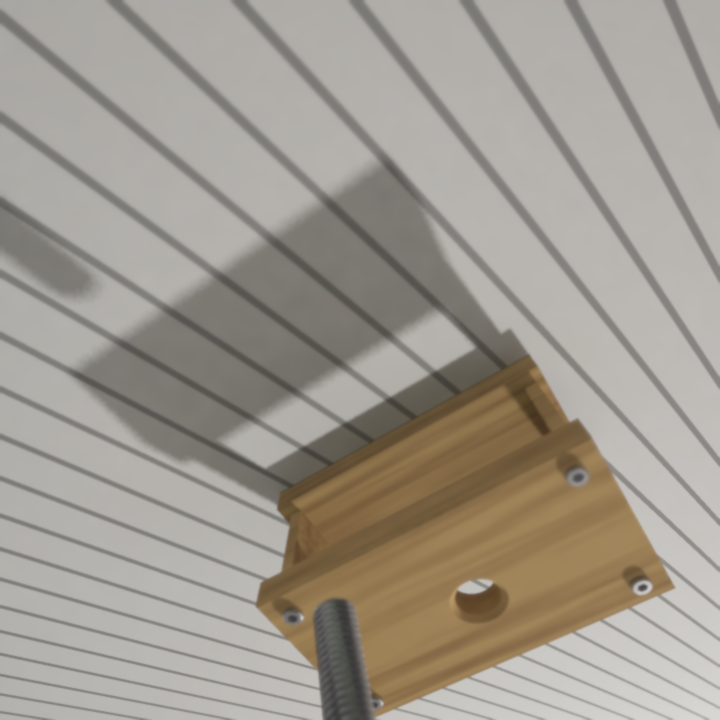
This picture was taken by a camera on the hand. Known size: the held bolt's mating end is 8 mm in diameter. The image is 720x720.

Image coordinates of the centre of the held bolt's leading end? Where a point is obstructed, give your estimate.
(334, 612)
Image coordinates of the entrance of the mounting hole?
(479, 601)
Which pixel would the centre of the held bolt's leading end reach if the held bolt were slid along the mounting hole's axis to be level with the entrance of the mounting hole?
(336, 578)
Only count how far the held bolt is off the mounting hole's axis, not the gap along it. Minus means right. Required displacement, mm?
-27.4 mm
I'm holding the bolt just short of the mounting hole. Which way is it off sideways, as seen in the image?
Left.
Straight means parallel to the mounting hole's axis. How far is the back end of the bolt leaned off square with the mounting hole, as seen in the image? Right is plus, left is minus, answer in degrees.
8.8°
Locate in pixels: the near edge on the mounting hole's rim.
(478, 583)
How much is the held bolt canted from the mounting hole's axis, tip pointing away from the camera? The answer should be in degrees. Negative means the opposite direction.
-1.4
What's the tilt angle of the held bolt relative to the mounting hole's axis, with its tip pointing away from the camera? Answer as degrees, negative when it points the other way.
-1.4
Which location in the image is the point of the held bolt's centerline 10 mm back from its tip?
(341, 662)
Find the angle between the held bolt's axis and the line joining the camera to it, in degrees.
48.1
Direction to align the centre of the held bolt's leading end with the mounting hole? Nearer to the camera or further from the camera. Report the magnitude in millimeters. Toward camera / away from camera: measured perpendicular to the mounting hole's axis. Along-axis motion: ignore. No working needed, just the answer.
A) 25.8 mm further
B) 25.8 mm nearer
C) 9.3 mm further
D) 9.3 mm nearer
C
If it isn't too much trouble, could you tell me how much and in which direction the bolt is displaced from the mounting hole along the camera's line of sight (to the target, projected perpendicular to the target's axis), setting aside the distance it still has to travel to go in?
9.3 mm toward the camera
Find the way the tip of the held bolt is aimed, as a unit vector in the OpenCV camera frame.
[-0.15, -0.39, 0.91]
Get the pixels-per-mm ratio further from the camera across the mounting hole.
3.8
